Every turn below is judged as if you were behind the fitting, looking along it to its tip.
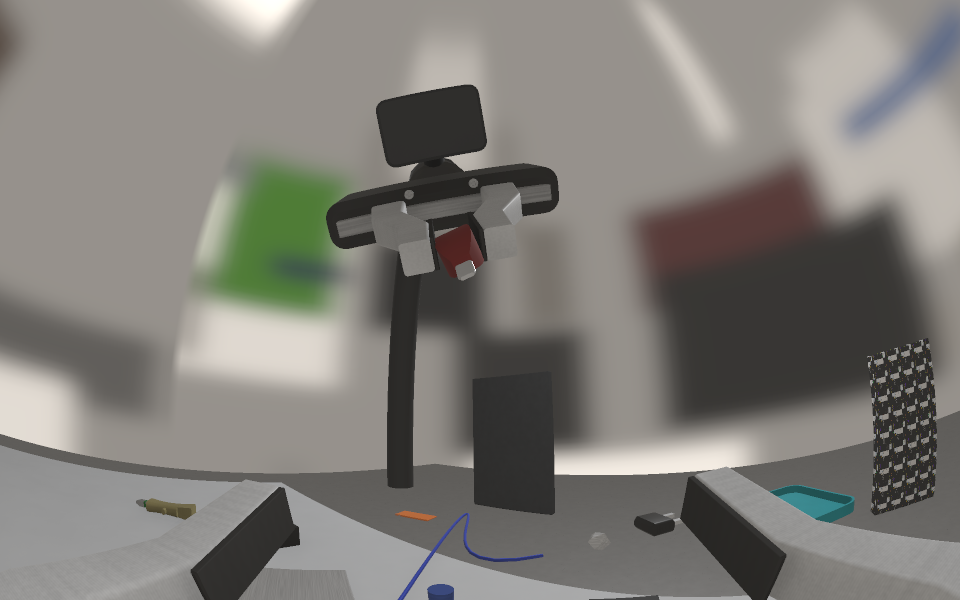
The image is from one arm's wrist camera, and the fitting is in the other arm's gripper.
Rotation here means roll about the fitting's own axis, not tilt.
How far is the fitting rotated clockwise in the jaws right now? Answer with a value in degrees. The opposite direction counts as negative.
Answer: +15.1
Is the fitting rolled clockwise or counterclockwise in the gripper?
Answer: Clockwise
